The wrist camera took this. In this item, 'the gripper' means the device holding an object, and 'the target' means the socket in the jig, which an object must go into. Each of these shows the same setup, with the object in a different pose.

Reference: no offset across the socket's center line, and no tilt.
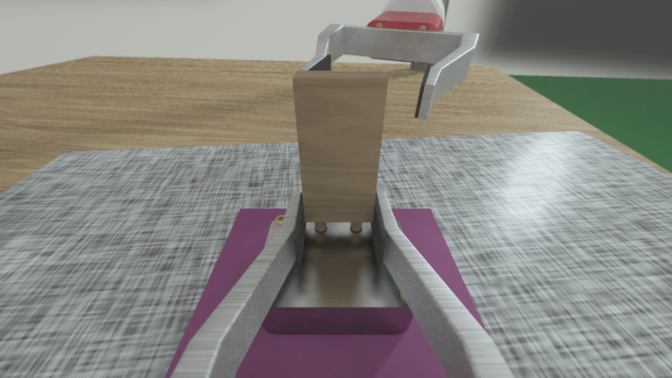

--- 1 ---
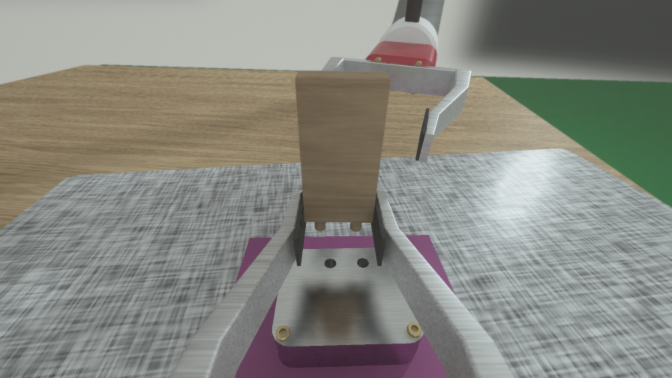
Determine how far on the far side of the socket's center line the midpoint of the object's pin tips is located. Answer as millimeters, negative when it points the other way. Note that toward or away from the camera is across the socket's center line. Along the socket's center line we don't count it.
3

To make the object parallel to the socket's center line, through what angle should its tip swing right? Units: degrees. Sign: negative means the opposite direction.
0

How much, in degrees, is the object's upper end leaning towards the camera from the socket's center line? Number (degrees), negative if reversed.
0

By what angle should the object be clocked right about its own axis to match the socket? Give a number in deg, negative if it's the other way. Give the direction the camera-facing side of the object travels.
2

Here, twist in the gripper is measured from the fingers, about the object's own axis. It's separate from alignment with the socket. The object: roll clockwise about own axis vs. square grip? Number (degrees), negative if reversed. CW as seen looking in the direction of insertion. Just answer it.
0

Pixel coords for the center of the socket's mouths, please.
[346, 263]

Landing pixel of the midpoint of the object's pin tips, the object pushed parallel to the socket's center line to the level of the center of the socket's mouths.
[337, 258]

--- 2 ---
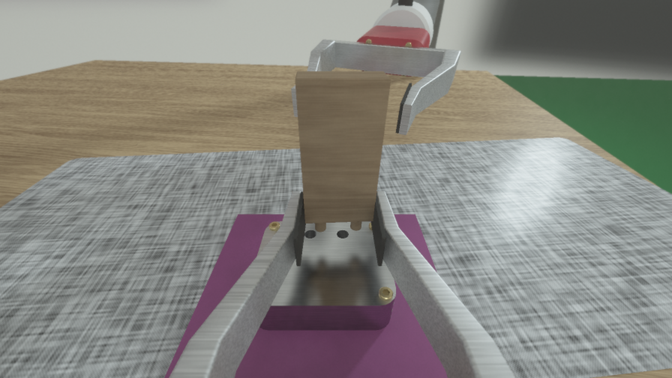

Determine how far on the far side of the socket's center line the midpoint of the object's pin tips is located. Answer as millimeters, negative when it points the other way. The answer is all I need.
-8

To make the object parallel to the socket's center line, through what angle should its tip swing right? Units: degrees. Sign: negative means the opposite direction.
1

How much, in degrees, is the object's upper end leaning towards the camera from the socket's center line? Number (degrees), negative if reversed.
0

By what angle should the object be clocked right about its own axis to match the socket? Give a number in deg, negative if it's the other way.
-3

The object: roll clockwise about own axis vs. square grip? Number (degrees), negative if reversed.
-3

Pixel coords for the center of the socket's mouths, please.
[326, 234]

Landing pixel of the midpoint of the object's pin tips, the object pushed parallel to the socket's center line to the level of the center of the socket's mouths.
[338, 244]

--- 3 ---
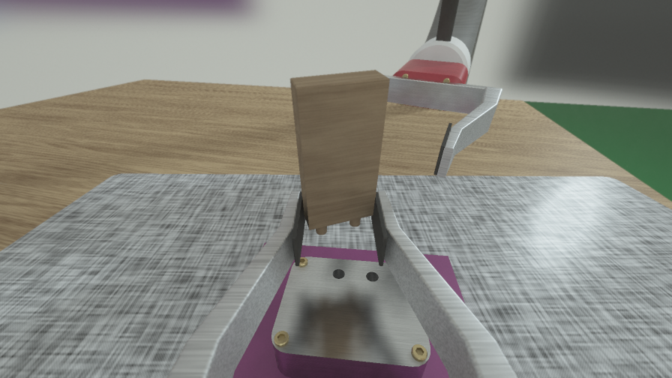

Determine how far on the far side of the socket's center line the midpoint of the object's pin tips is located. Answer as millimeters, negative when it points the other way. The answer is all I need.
9

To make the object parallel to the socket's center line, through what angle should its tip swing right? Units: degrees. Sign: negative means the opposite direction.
0

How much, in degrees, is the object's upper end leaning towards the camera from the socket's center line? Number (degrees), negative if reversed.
7

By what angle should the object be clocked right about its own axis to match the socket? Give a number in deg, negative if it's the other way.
-23

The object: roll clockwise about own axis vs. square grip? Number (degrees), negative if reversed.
-18

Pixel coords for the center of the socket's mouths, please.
[355, 275]

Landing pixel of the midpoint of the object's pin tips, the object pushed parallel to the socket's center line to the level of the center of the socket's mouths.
[337, 262]
